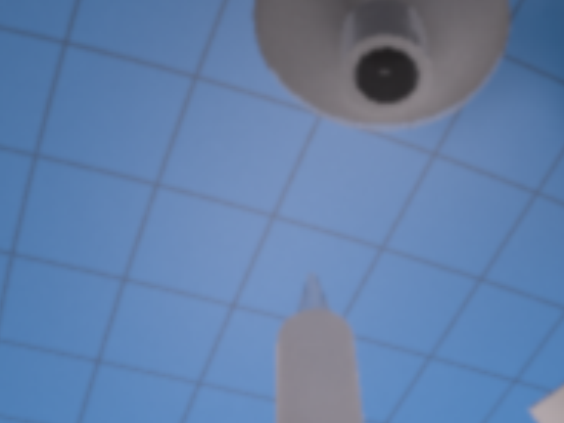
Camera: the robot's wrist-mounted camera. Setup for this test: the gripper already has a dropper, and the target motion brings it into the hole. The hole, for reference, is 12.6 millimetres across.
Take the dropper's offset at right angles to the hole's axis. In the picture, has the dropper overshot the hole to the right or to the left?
It has overshot to the left.

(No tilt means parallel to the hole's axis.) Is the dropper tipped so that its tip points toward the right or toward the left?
Its tip points toward the left.

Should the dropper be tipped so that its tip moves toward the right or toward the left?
Its tip should move toward the right.

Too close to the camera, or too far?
Too far.

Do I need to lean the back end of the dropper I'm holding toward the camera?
No.

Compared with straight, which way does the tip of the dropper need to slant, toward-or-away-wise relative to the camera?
Toward the camera

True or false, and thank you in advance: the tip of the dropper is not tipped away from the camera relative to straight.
False
